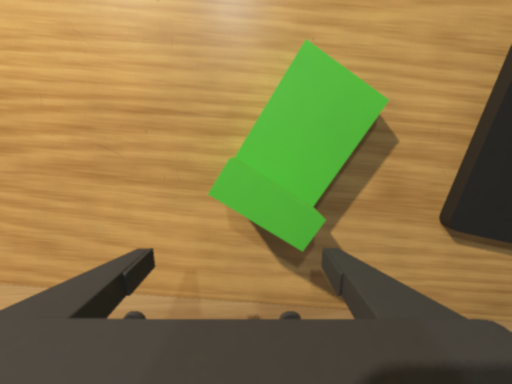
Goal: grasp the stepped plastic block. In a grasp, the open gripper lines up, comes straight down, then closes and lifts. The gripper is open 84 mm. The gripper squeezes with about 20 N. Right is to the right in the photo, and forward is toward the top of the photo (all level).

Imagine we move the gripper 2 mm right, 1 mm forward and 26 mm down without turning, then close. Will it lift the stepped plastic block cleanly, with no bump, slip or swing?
No.
